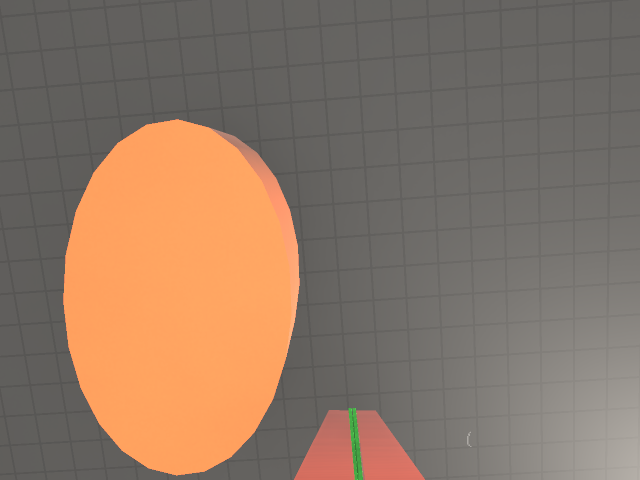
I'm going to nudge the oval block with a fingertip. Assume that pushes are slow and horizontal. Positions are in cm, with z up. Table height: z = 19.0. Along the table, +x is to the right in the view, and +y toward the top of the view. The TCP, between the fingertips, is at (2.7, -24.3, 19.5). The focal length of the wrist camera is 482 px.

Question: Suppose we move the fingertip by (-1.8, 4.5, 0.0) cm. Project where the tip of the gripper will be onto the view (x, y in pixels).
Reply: (283, 262)

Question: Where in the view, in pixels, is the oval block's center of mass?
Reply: (194, 291)

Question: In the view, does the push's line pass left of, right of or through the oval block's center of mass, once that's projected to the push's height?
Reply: Right of it

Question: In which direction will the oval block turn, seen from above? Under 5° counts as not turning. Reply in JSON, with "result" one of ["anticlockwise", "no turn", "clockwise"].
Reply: {"result": "anticlockwise"}

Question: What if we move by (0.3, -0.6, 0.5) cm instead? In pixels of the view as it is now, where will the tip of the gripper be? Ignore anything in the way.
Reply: (365, 452)
